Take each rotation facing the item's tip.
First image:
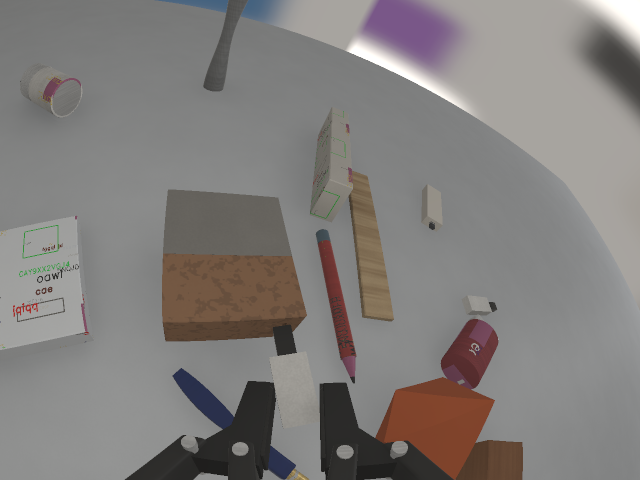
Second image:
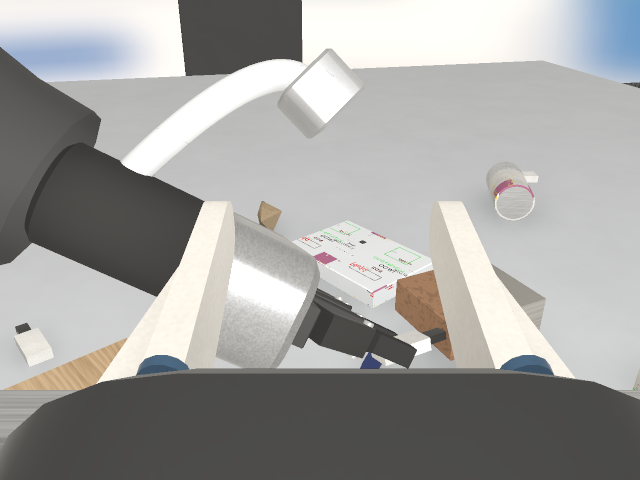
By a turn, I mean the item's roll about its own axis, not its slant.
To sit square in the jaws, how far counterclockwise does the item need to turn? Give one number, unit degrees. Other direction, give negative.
-6
